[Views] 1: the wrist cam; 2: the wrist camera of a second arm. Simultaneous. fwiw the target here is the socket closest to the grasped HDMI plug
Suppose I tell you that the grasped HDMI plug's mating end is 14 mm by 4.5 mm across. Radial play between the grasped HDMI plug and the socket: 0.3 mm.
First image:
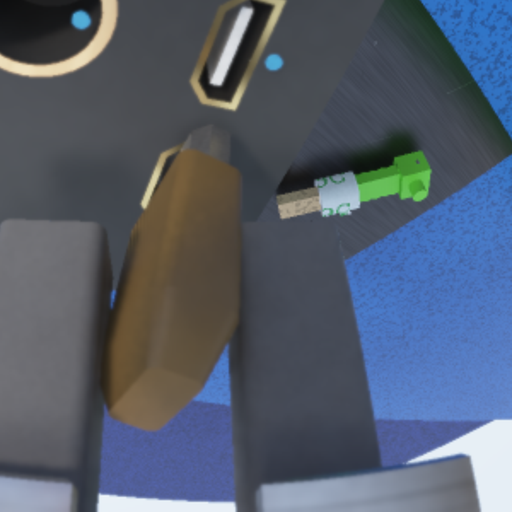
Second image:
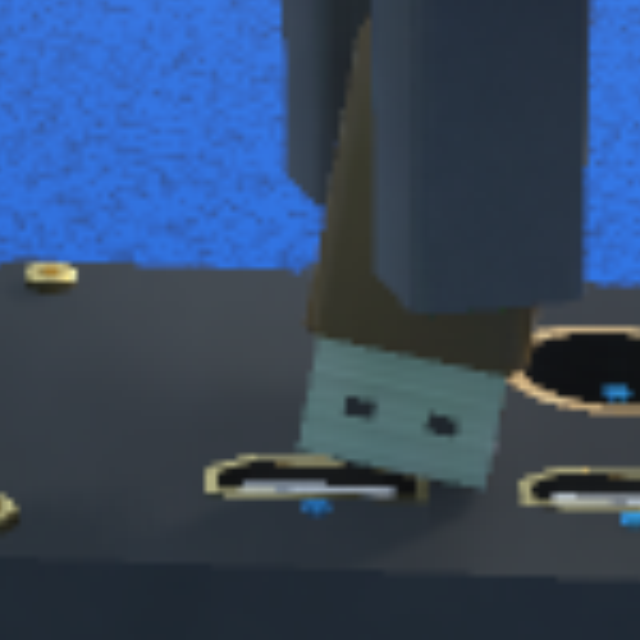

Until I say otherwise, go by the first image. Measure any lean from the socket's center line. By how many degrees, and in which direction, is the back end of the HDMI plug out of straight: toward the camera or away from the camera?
13°, toward the camera

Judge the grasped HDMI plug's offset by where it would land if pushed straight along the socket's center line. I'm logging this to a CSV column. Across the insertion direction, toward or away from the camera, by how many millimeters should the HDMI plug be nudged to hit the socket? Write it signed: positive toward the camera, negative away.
-5.0

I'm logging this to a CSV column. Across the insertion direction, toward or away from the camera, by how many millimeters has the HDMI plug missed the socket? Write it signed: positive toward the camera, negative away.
5.0

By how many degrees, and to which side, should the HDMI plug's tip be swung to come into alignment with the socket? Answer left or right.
9 degrees, left

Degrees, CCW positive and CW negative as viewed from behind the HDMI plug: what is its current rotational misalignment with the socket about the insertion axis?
-9°

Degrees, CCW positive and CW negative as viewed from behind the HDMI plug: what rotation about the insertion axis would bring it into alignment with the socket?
9°

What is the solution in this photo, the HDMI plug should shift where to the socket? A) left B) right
A

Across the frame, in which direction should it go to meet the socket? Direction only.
left

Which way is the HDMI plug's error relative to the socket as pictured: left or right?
Right
